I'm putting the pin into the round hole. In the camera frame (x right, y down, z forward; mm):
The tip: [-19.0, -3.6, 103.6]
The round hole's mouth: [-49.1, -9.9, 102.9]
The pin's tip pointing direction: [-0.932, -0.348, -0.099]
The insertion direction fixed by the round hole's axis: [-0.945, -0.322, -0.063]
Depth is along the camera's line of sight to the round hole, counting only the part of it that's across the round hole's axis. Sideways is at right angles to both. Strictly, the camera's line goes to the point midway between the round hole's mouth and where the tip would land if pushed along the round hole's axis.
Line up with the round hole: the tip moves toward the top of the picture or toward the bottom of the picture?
down
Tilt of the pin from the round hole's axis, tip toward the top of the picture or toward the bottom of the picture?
up
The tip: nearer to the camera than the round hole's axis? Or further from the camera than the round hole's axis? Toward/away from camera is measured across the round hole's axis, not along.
nearer
